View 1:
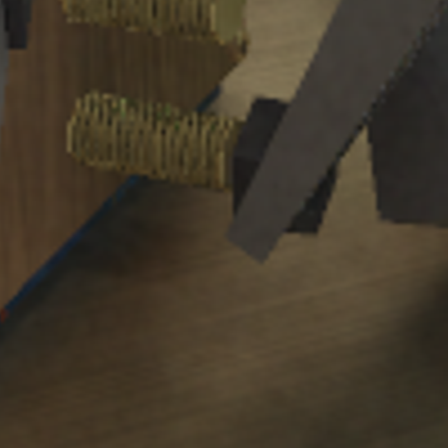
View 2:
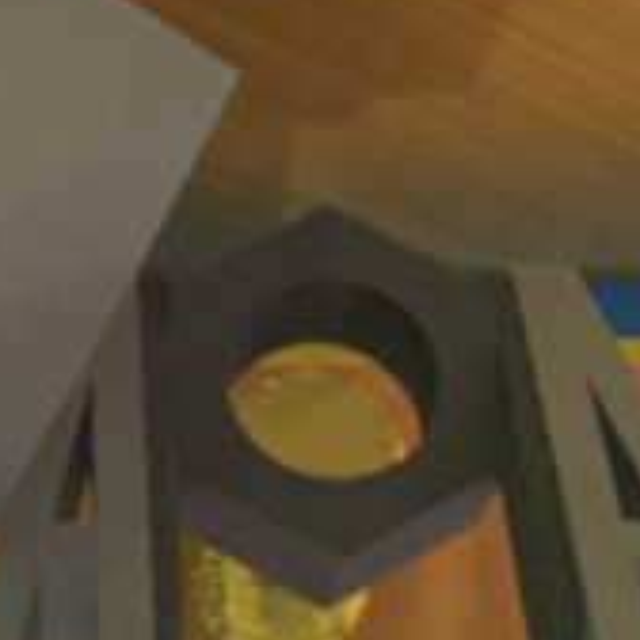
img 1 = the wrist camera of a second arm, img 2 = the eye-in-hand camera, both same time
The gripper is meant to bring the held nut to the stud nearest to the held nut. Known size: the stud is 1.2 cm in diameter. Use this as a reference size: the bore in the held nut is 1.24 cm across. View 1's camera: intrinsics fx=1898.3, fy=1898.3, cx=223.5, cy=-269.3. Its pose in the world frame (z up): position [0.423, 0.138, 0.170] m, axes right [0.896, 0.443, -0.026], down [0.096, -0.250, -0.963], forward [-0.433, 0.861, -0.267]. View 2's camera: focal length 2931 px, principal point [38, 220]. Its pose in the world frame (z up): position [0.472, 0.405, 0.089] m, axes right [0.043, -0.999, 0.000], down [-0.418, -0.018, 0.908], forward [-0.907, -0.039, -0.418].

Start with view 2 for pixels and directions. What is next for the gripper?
It's lined up and straight, so slide it straight on.
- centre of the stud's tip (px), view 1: [235, 155]
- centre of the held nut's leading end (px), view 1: [255, 159]
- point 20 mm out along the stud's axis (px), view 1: [355, 178]
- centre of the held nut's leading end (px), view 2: [318, 438]
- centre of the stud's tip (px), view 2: [311, 457]
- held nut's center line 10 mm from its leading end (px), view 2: [333, 378]
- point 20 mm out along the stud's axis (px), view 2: [341, 334]
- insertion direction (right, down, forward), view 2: [0.00, 0.42, 0.91]
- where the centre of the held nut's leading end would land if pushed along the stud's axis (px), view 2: [313, 458]
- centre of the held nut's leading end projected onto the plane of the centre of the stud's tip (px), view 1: [235, 155]
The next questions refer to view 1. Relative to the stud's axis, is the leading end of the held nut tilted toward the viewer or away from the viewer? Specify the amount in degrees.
0°
